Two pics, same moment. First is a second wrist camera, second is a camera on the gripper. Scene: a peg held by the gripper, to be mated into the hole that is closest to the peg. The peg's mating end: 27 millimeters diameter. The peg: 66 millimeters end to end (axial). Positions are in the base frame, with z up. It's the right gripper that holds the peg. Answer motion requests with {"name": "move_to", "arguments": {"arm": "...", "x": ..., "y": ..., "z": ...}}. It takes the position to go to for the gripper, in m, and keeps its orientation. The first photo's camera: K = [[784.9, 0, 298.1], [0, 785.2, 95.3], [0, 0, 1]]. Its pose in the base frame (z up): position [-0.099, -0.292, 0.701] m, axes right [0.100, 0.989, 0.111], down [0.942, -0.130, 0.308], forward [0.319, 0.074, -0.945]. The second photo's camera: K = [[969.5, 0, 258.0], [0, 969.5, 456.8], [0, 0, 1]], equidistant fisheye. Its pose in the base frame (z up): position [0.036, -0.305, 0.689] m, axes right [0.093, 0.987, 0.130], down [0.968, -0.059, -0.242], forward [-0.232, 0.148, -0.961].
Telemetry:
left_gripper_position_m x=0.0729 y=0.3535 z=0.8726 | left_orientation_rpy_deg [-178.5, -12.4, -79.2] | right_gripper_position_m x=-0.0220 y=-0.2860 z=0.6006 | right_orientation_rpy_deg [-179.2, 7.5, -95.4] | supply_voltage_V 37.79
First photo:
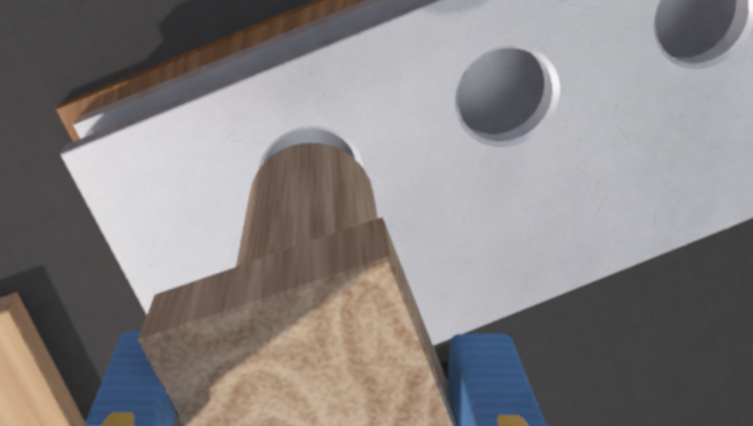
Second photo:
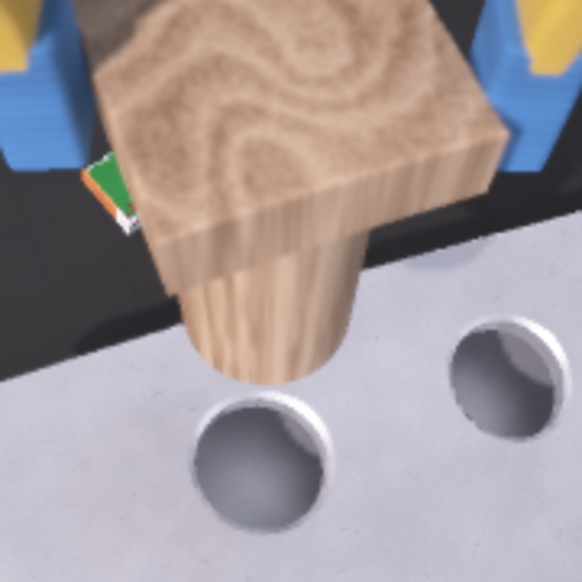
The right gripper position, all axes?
x=-0.0220 y=-0.2860 z=0.6006
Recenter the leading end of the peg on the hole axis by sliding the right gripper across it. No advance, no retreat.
{"name": "move_to", "arguments": {"arm": "right", "x": -0.0072, "y": -0.2819, "z": 0.6006}}
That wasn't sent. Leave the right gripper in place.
{"name": "move_to", "arguments": {"arm": "right", "x": -0.0220, "y": -0.2860, "z": 0.6006}}
